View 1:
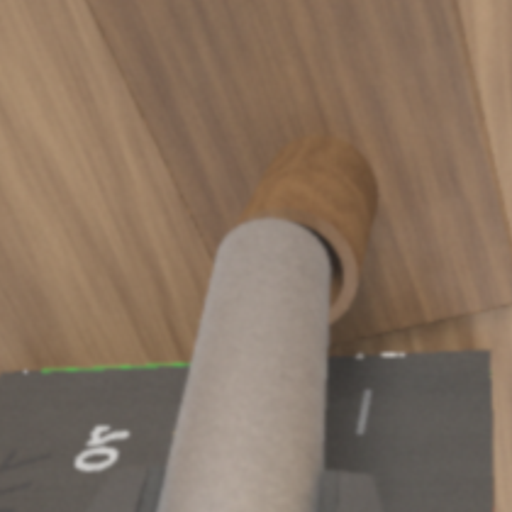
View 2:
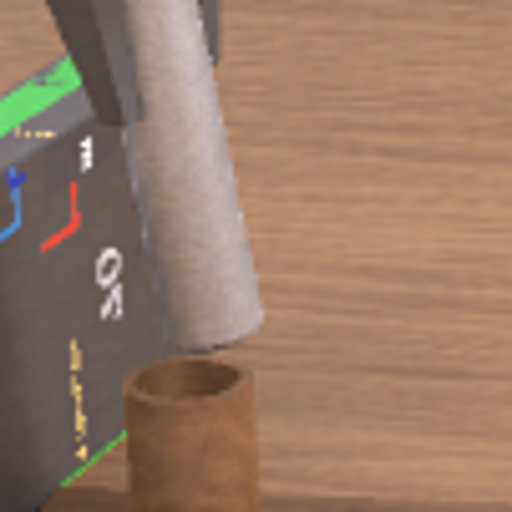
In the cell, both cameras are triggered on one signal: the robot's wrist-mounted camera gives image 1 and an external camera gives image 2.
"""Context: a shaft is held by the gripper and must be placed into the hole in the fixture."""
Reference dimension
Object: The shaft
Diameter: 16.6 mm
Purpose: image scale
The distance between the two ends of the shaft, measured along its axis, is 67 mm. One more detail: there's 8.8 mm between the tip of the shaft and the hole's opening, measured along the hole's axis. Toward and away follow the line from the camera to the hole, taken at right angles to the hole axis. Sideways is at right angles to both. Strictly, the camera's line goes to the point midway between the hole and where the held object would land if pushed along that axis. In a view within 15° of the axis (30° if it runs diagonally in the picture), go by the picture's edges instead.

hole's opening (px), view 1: (289, 273)
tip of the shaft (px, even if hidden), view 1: (274, 263)
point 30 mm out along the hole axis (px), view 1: (246, 381)
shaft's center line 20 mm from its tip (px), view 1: (262, 346)
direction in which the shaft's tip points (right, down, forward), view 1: [0.01, -0.70, 0.72]
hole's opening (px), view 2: (187, 379)
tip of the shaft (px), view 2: (216, 335)
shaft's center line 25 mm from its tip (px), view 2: (187, 199)
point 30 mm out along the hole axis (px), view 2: (175, 210)
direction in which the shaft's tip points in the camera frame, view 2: [0.17, 0.88, 0.44]
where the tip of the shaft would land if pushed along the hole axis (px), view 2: (220, 384)
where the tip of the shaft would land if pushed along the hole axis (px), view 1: (285, 236)
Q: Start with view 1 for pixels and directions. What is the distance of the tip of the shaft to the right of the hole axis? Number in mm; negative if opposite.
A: -3
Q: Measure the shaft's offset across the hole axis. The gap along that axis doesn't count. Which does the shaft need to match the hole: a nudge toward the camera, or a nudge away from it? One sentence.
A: It needs a nudge away from the camera.
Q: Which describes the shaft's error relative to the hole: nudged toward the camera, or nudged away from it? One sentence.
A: It's nudged toward the camera.
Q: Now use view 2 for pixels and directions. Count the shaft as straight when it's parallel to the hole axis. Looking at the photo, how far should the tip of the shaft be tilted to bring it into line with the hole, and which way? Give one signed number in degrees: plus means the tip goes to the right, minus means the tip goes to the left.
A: -7.7°
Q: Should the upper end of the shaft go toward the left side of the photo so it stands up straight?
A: No
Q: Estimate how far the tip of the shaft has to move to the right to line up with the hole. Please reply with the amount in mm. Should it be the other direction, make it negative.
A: -5
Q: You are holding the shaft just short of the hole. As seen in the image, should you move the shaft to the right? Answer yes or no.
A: No
